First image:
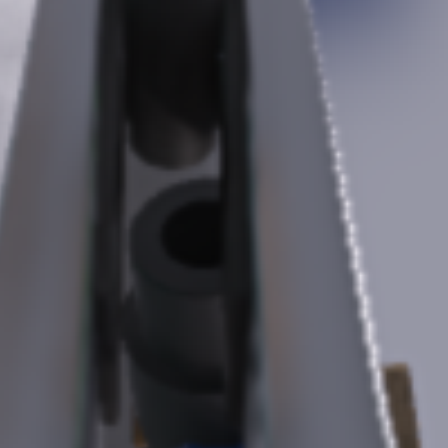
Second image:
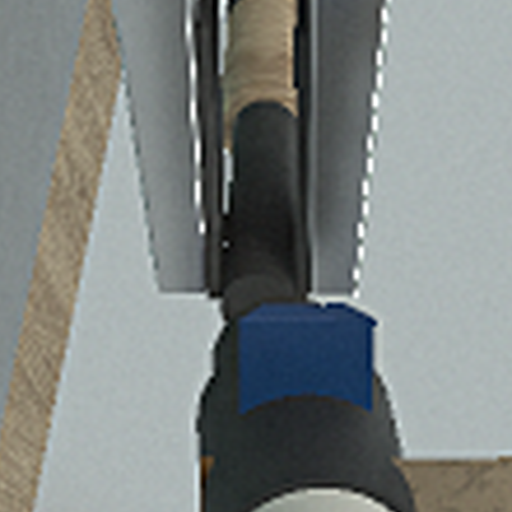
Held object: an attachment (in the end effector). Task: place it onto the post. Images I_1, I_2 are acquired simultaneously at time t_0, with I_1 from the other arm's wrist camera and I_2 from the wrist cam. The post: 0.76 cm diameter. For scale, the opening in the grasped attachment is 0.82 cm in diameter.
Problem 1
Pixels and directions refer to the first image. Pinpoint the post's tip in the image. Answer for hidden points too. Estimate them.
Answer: x=172, y=134

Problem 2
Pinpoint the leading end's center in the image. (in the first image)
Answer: x=206, y=233

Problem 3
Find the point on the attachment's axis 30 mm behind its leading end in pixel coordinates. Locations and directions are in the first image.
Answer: x=229, y=435

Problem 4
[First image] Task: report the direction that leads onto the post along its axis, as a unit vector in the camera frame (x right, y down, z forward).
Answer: [0.00, -0.67, -0.74]

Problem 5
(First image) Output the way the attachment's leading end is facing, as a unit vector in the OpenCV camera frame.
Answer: [-0.09, -0.73, -0.68]

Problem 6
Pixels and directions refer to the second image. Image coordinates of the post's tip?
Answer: x=257, y=308

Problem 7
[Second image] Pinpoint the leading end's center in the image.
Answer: x=285, y=361

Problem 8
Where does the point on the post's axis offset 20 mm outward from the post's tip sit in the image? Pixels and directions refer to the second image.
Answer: x=252, y=423

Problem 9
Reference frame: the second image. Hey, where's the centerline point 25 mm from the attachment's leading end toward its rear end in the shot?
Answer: x=307, y=502

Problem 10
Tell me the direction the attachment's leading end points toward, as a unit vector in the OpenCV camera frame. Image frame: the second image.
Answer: [-0.13, -0.62, 0.78]

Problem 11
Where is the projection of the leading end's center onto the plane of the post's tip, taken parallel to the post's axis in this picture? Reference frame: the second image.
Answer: x=286, y=296

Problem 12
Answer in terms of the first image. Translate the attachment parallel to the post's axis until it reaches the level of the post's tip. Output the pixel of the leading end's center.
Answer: x=208, y=147

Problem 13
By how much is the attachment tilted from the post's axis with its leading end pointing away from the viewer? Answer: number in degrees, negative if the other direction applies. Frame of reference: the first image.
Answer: 5

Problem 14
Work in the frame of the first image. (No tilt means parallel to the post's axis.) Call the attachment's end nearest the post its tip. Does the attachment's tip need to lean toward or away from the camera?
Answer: It needs to lean toward the camera.

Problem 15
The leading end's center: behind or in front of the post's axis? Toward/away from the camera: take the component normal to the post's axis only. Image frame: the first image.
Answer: In front

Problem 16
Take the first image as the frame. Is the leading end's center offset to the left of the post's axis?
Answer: No

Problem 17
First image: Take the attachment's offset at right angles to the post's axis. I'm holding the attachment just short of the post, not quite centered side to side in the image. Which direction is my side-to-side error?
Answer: Rightward.

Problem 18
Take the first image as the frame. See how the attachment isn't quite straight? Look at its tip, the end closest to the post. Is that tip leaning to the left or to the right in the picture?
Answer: Left
